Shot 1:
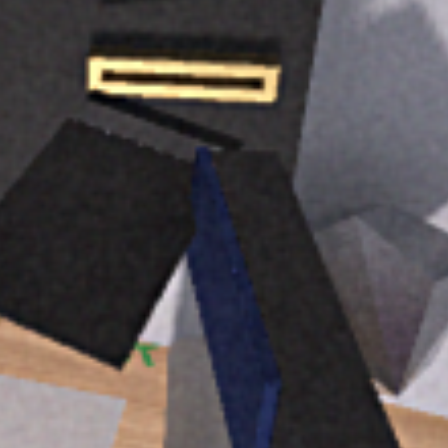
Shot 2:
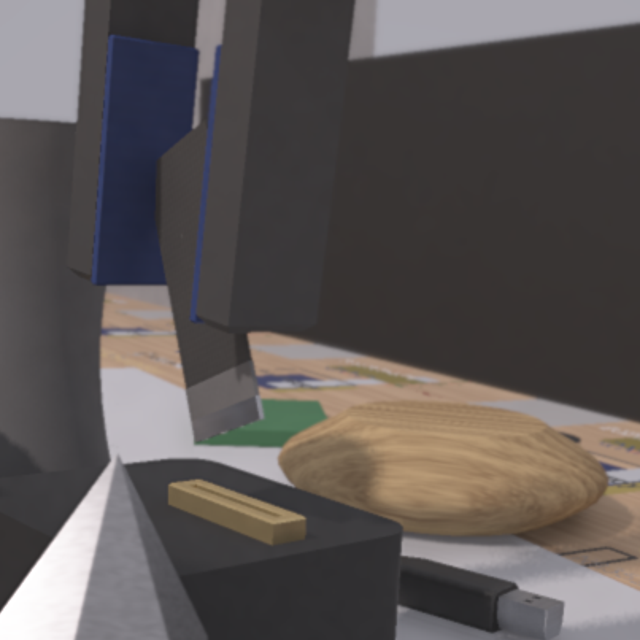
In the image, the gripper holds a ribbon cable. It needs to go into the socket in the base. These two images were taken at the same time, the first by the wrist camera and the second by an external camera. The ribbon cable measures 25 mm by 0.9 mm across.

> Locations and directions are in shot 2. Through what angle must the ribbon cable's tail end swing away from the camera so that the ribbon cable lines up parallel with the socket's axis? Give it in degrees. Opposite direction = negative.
-16.2

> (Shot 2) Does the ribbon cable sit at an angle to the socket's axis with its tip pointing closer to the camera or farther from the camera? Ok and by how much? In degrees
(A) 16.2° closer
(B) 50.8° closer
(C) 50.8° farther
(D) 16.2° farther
A

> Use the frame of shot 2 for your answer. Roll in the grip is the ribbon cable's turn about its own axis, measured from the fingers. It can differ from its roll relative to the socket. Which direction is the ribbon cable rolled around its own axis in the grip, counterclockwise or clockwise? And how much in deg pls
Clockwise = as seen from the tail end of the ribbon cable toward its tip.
7.0° clockwise

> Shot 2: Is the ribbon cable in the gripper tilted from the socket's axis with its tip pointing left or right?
right

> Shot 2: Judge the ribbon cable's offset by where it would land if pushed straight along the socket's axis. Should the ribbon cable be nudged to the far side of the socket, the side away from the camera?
No

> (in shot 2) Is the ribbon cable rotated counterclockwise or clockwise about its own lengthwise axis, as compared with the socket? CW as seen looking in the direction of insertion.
clockwise

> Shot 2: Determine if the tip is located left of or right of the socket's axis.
left

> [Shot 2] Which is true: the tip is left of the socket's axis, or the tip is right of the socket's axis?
left

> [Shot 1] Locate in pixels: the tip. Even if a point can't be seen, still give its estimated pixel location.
[166, 115]

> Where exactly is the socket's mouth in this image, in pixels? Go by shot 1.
[182, 80]

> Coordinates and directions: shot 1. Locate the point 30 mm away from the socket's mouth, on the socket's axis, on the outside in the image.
[191, 185]

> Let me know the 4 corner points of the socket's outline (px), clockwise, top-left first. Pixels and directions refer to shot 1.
[102, 71], [263, 79], [262, 90], [102, 81]

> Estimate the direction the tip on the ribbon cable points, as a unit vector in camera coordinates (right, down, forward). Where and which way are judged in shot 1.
[0.45, -0.45, 0.77]

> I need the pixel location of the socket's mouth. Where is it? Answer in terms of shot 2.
[234, 498]

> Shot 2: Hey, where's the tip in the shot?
[227, 431]

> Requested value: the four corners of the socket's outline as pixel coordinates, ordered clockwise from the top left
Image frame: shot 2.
[187, 484], [196, 483], [285, 514], [276, 516]

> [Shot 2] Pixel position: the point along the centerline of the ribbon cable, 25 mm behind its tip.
[202, 293]

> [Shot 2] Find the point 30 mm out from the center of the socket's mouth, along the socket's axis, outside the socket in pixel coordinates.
[240, 328]

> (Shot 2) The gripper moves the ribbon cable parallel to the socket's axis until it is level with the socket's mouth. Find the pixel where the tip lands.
[225, 495]

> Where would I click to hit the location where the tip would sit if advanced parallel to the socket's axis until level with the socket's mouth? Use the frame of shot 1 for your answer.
[164, 78]

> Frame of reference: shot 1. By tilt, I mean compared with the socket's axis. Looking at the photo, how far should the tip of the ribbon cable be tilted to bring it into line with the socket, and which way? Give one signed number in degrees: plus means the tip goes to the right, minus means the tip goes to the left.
-20.2°

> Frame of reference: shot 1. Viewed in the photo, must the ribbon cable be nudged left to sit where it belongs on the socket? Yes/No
No

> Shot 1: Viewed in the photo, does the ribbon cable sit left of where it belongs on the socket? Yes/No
Yes
